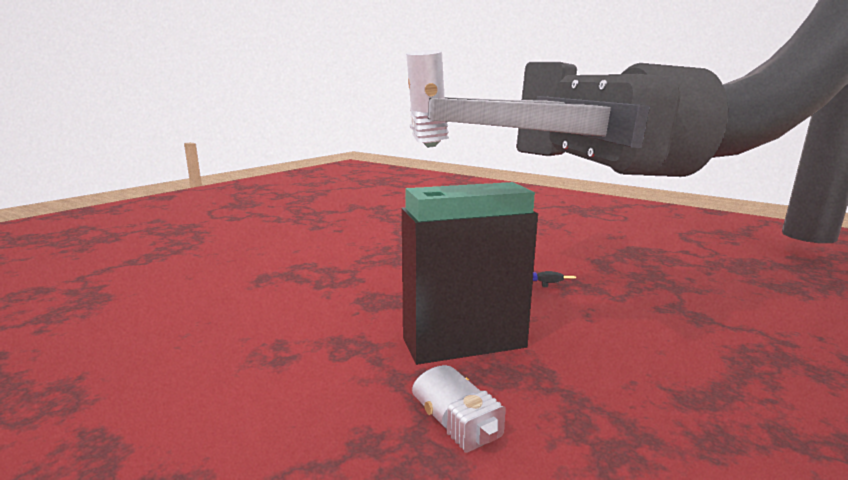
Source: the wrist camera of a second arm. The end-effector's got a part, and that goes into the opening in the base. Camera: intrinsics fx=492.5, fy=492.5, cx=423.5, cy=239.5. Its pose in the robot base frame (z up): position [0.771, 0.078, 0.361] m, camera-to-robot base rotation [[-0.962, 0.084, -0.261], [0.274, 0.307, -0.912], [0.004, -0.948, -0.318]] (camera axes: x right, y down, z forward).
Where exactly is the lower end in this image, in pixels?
(430, 146)
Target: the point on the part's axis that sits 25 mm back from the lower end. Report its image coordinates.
(427, 102)
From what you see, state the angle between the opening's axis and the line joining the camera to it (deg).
76.9
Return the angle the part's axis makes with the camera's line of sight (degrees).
75.2
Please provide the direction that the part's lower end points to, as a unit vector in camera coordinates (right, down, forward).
[0.08, 0.90, 0.43]
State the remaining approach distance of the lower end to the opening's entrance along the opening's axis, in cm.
2.8 cm
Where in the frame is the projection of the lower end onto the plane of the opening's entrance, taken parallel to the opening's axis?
(430, 193)
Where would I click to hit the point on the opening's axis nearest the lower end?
(435, 146)
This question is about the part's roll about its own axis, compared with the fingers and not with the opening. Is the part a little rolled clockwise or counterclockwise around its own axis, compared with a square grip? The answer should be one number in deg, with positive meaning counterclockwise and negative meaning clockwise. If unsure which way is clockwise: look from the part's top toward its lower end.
-0.4
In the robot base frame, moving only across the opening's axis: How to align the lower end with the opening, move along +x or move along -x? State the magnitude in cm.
0.2 cm -x
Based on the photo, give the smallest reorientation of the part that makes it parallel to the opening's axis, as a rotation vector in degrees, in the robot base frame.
[5, -6, 0]
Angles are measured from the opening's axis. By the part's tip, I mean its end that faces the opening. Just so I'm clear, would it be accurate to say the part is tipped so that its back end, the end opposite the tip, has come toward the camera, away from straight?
Yes
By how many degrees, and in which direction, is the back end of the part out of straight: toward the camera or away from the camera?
7.1°, toward the camera
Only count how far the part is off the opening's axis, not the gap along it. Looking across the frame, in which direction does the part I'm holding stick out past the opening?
To the left.
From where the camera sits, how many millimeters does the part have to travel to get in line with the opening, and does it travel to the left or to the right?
2 mm, to the right
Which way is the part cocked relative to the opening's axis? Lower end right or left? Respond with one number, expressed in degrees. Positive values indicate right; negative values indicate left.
4.5
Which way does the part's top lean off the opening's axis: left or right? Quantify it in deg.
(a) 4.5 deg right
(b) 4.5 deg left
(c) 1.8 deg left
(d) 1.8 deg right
b
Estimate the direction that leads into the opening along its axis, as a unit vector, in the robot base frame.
[0.00, 0.00, -1.00]
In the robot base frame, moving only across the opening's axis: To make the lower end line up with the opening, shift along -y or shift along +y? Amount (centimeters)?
0.2 cm +y
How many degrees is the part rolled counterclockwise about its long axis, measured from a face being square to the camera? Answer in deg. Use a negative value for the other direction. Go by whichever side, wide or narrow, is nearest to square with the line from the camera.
9.1
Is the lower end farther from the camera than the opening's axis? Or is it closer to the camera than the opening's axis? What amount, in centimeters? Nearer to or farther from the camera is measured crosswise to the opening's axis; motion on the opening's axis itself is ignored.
Hard to tell from this view: probably between 0.4 cm closer and 0.7 cm farther. A closer look or another angle would help.
